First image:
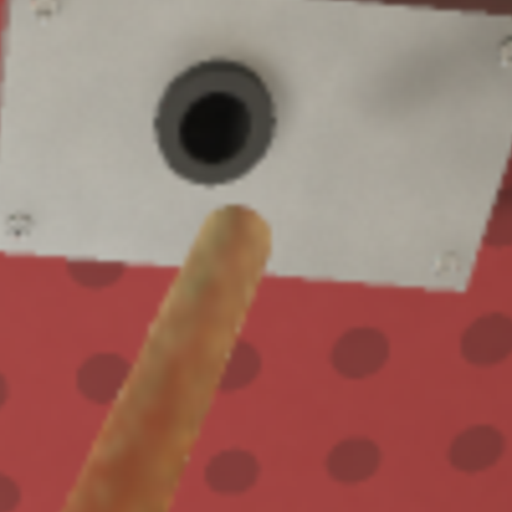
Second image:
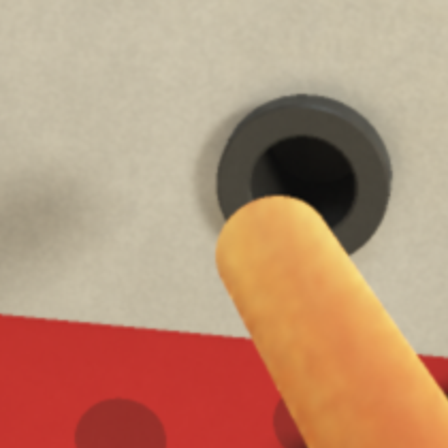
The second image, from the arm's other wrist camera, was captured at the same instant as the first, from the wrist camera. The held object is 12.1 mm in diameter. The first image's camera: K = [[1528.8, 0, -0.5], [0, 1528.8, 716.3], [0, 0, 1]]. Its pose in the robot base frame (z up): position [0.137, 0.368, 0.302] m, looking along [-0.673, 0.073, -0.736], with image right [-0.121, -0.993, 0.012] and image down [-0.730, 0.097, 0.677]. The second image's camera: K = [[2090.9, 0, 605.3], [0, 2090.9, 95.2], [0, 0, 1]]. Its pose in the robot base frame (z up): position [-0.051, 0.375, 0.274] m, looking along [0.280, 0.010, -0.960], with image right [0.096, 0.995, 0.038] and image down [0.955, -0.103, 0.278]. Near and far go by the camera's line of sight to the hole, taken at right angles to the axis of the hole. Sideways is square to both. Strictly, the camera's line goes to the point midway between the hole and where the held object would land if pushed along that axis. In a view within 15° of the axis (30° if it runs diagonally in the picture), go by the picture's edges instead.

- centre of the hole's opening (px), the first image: (216, 129)
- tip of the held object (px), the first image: (235, 241)
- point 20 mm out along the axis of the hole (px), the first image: (230, 176)
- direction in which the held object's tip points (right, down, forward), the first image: [0.30, -0.65, 0.70]
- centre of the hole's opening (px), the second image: (302, 187)
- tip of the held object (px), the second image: (273, 251)
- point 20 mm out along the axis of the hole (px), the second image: (284, 244)
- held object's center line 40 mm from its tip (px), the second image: (365, 404)
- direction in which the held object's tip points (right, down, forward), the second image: [-0.35, -0.27, 0.90]
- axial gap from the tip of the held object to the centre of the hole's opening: 34.5 mm
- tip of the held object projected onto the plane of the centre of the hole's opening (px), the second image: (306, 151)
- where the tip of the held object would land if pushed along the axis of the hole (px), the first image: (211, 154)
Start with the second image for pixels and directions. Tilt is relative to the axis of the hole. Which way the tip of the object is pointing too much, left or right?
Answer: It points too much to the left.
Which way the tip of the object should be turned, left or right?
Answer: It should be turned to the right.
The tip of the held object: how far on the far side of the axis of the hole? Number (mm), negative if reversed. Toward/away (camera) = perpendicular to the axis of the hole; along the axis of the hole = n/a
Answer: -4.5
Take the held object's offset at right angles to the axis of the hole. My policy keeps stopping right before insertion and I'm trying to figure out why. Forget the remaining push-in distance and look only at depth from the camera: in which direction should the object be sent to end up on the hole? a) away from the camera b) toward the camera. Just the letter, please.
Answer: a
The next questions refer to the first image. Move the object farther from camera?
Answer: No
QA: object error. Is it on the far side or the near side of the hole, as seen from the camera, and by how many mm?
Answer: Far side, 4.1 mm
